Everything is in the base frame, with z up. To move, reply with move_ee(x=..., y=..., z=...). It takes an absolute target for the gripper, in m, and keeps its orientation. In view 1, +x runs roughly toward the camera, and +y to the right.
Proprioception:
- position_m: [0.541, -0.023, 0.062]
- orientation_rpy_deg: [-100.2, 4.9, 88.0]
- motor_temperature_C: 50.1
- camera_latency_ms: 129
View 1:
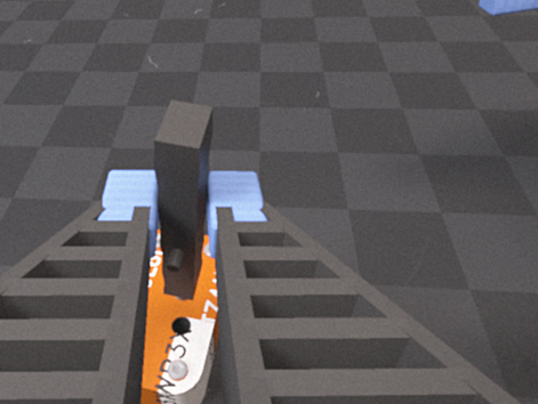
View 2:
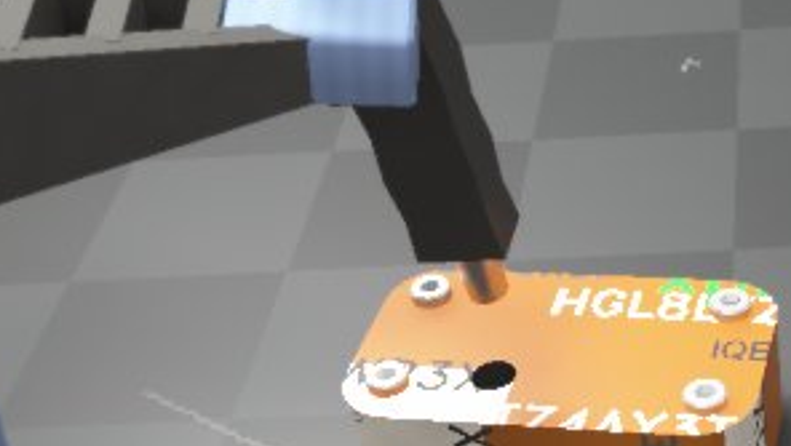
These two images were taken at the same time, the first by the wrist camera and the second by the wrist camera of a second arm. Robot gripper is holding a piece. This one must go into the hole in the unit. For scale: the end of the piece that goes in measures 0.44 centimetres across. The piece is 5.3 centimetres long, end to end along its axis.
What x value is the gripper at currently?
0.541 m
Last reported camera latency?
129 ms
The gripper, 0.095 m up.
move_ee(x=0.541, y=-0.023, z=0.157)
